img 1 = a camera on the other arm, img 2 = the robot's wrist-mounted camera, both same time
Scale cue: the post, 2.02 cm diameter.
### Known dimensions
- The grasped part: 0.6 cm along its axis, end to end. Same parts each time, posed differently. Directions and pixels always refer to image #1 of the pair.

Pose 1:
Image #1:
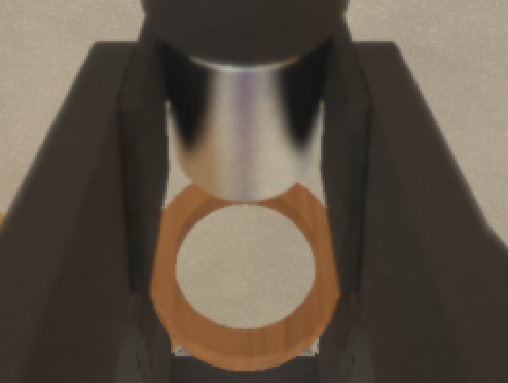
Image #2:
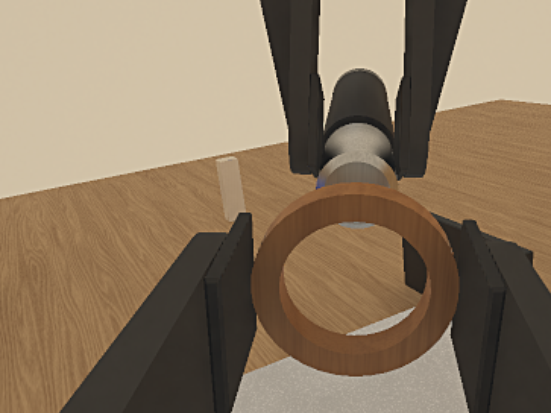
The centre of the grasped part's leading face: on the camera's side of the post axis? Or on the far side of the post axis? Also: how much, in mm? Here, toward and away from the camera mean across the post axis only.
0.9 mm to the far side
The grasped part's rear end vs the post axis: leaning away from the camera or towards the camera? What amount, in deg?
0 deg
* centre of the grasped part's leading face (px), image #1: (245, 254)
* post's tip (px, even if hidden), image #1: (244, 142)

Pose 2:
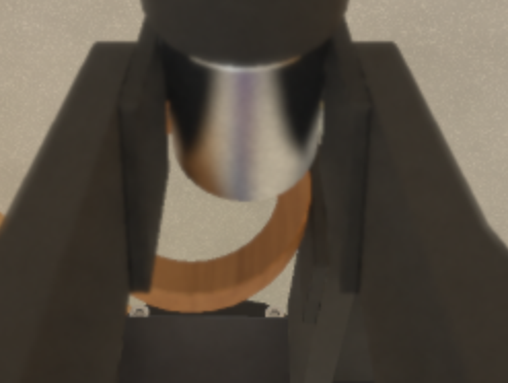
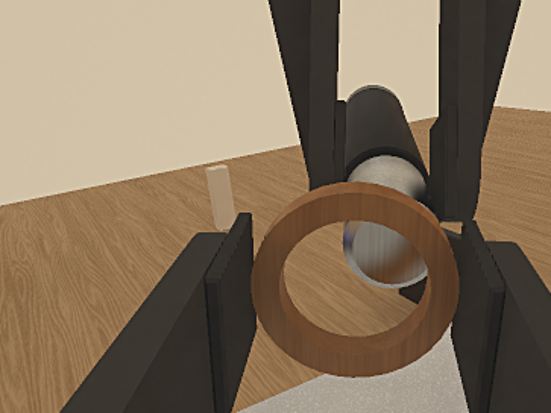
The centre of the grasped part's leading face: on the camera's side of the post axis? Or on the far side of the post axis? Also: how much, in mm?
0.8 mm to the far side
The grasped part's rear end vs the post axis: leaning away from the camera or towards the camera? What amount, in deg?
1 deg towards
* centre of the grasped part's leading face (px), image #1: (194, 179)
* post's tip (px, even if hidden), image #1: (244, 142)

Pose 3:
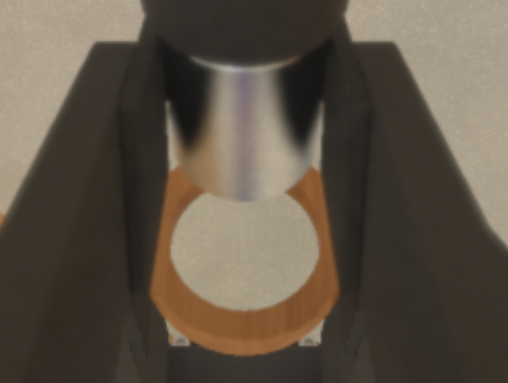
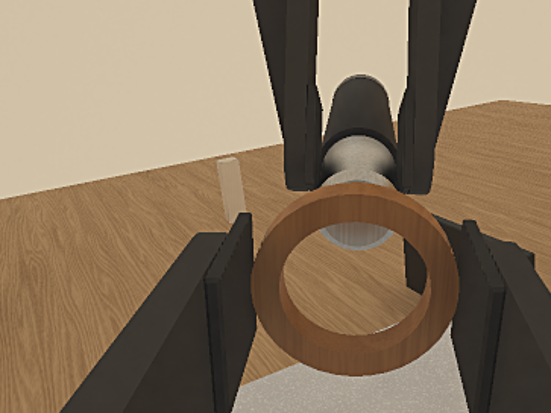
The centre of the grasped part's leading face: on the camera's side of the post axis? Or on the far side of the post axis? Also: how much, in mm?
0.0 mm
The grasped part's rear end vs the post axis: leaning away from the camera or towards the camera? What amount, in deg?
0 deg
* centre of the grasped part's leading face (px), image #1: (244, 232)
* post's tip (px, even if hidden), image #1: (244, 142)

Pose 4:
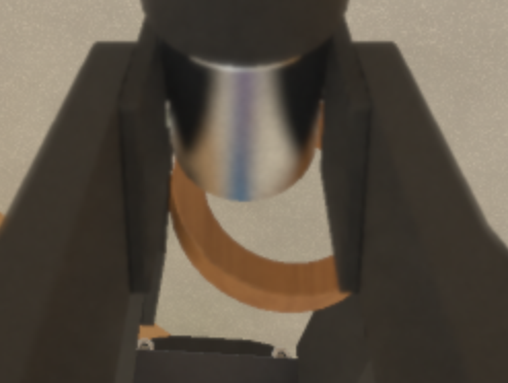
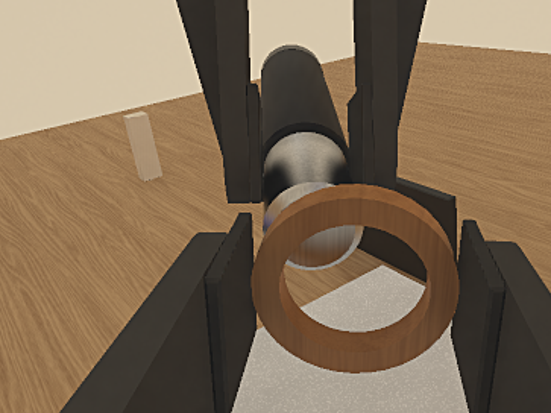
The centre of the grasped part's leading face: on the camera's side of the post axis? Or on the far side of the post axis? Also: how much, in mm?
1.5 mm to the far side
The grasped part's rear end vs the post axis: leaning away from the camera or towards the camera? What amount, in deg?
2 deg towards
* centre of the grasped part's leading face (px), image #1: (286, 183)
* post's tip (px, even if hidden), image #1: (244, 142)

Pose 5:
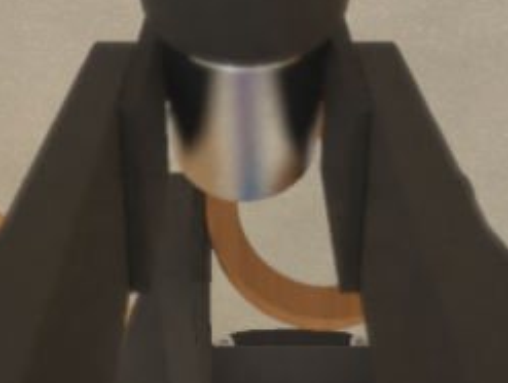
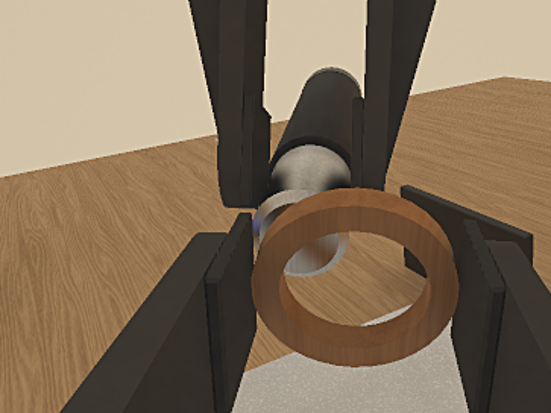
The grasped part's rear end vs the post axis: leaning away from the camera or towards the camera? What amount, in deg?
7 deg away
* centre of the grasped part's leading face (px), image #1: (320, 199)
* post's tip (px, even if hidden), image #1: (244, 142)

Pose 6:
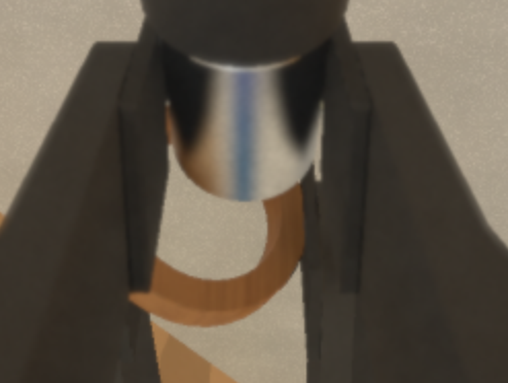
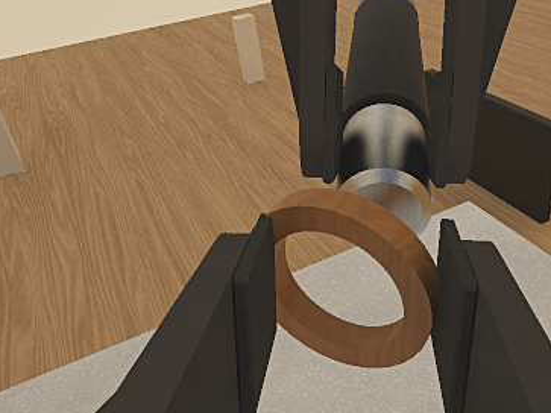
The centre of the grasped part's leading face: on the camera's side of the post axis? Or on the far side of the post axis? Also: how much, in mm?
0.6 mm to the far side
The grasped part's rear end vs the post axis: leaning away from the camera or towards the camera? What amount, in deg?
1 deg away
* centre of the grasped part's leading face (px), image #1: (206, 198)
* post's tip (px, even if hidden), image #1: (244, 142)
